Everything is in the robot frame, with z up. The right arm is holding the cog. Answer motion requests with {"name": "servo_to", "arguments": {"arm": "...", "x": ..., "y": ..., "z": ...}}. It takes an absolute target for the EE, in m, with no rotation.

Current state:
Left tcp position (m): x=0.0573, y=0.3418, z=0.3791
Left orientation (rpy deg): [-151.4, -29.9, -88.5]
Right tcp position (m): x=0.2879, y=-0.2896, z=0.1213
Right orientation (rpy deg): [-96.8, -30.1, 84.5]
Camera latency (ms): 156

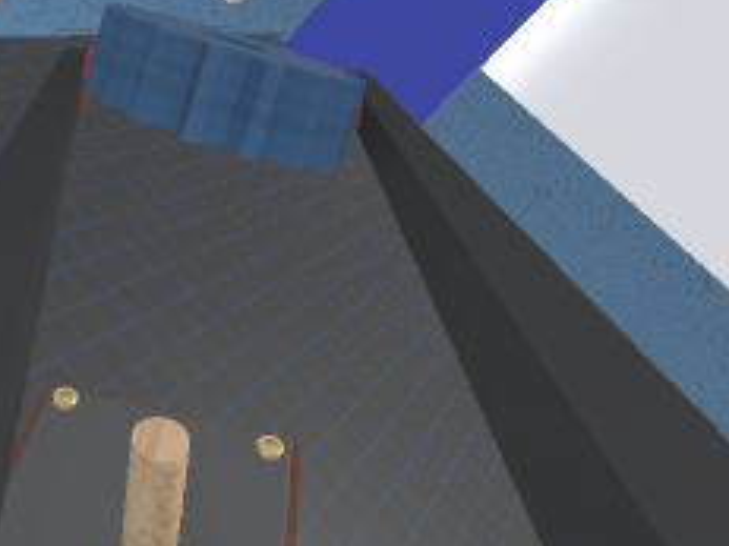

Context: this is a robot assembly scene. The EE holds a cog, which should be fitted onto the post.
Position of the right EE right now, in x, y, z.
x=0.2879, y=-0.2896, z=0.1213
